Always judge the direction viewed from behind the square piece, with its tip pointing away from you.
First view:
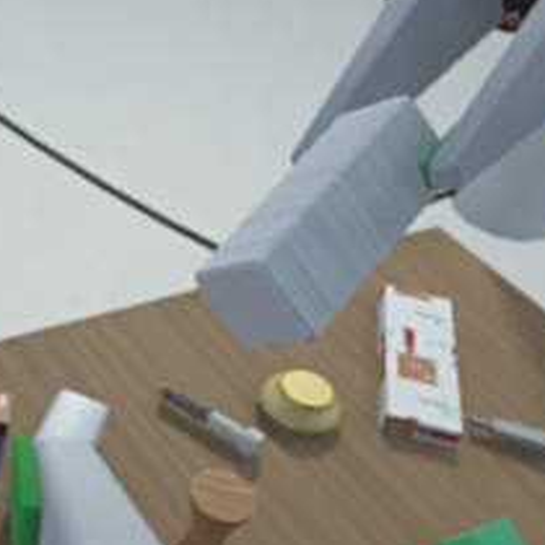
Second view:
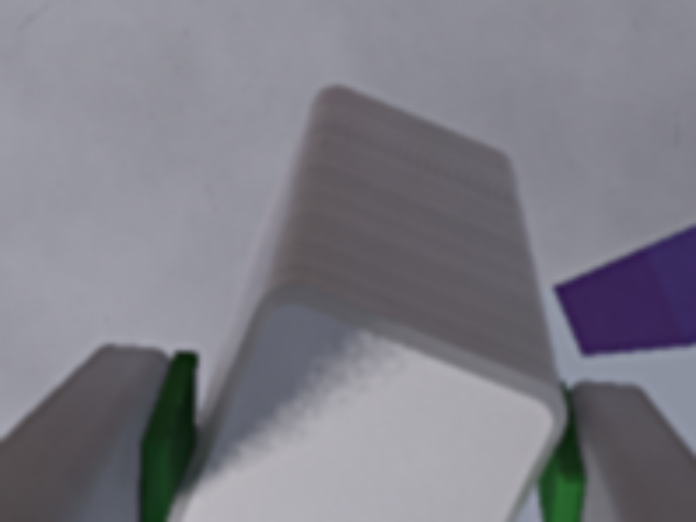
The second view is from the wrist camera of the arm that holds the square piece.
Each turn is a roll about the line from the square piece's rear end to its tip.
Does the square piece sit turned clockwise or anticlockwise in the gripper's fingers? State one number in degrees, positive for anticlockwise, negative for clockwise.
-19
